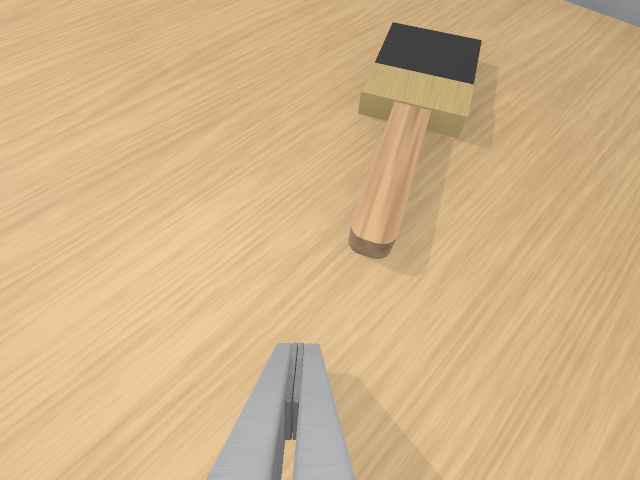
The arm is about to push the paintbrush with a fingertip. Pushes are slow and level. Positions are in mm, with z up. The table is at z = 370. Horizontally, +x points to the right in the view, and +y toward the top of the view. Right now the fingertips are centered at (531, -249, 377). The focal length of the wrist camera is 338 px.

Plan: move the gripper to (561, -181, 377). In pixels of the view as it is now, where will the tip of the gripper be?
(373, 191)

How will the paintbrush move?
It slides along with almost no turn.

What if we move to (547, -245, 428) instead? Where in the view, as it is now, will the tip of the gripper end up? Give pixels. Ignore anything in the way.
(371, 286)
